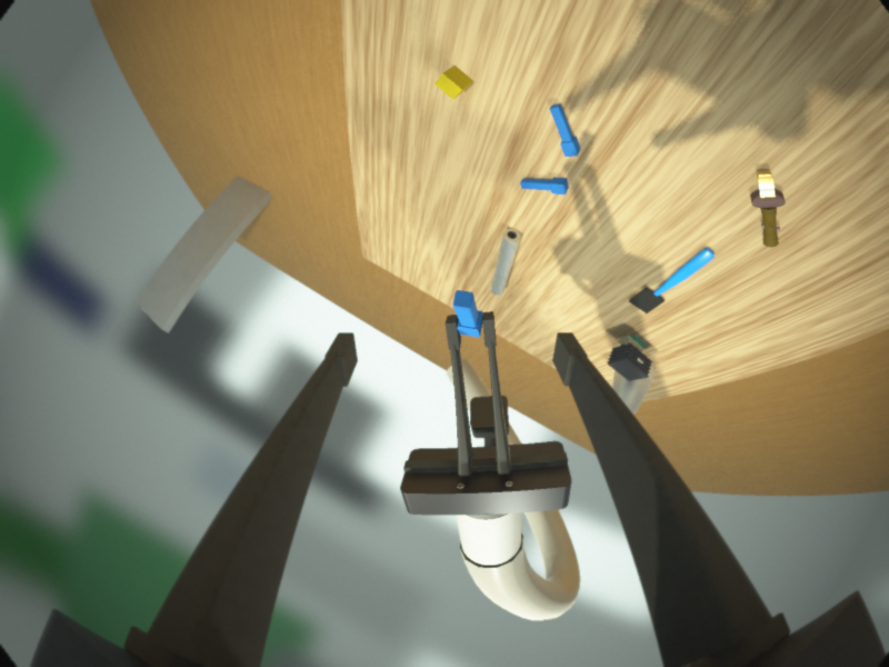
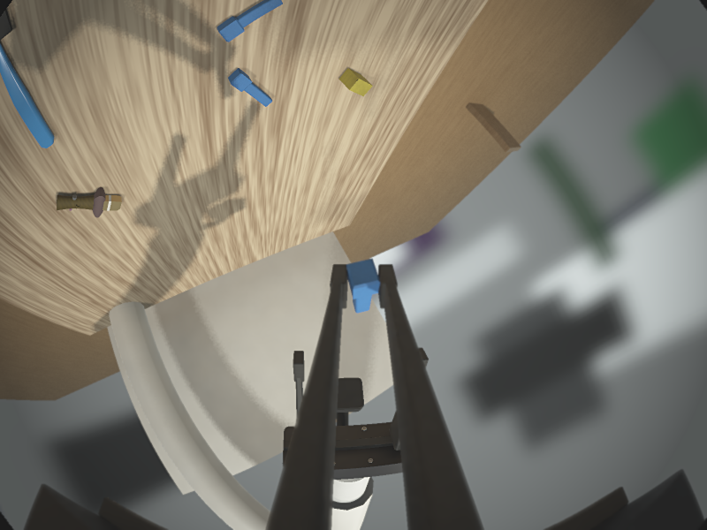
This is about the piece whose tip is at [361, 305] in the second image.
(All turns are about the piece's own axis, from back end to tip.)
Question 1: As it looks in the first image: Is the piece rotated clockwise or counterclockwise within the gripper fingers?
clockwise
